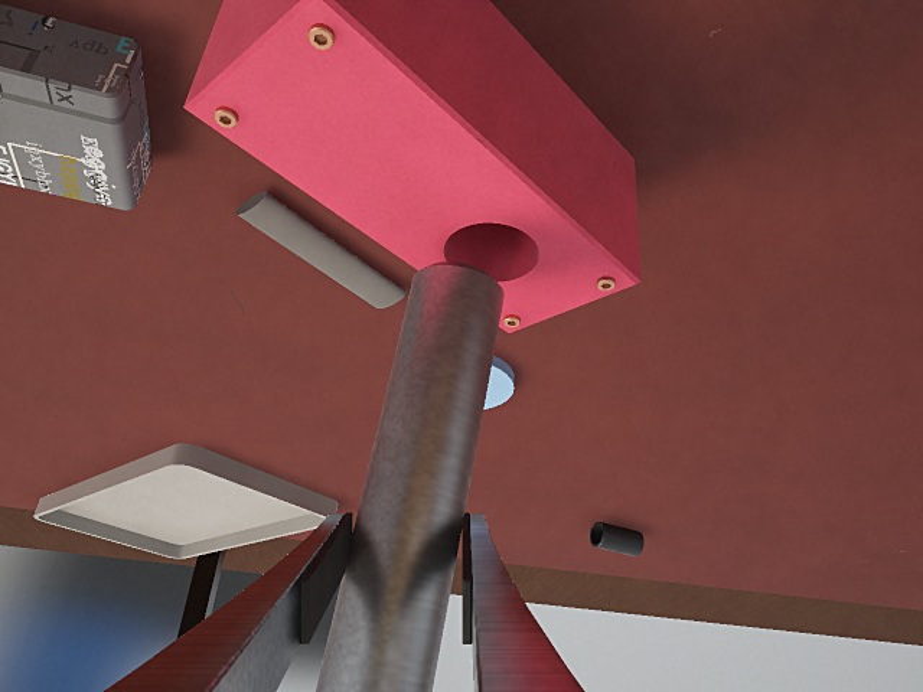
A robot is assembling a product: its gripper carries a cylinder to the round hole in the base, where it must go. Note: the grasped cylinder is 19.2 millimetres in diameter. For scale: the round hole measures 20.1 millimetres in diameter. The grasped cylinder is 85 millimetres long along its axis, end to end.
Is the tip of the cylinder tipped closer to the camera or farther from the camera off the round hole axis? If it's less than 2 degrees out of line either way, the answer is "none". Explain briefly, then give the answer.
If it were straight, the cylinder would be seen about 54° from end-on
It's seen about 63° from end-on
Its rear end leans 63 - 54 = 9° farther from the camera, so its tip points closer to the camera
Answer: closer

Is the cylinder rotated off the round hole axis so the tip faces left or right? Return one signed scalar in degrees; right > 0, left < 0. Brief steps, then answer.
Tip at (460, 280)
50 mm back along its center line: (409, 521)
If it were straight, that would be at (438, 515)
The difference has a component of 29.6 px left
At about 5.64 px/mm, that's 29.6 / 5.64 = 5.2 mm
Its rear end leans asin(5.2 / 50) = 6° that way, so its tip points right
Answer: 6

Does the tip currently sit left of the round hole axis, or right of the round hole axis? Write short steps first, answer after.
Tip at (460, 280), round hole at (491, 254)
Gap along the axis ≈ 6.8 mm
Pushed straight in, it lands at (462, 253)
Its miss has a component of 28.4 px left
Scale that way ≈ 4.75 px/mm
Offset = 28.4 / 4.75 = 6.0 mm
Answer: left

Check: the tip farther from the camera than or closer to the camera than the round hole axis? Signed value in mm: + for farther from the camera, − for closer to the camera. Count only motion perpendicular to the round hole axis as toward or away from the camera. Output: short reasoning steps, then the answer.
Tip at (460, 280), round hole at (491, 254)
Gap along the axis ≈ 6.8 mm
Pushed straight in, it lands at (462, 253)
Its miss has a component of 2.1 px farther from the camera
Scale that way ≈ 2.92 px/mm
Offset = 2.1 / 2.92 = 0.7 mm
Answer: 0.7
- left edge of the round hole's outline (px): (443, 250)
